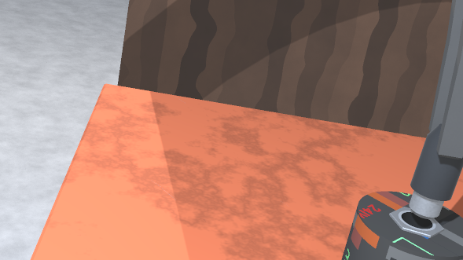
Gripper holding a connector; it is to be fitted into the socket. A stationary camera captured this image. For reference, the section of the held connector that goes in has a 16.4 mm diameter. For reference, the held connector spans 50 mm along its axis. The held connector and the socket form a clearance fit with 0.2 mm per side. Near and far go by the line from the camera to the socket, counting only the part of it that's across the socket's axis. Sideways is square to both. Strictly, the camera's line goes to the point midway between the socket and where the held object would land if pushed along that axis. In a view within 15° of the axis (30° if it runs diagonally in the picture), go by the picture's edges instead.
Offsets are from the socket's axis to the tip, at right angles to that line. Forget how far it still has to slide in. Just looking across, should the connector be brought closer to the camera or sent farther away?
closer

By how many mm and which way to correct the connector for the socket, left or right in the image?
1.6 mm left

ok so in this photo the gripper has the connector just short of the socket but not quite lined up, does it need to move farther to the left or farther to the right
farther to the left

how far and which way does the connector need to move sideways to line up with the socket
1.6 mm left
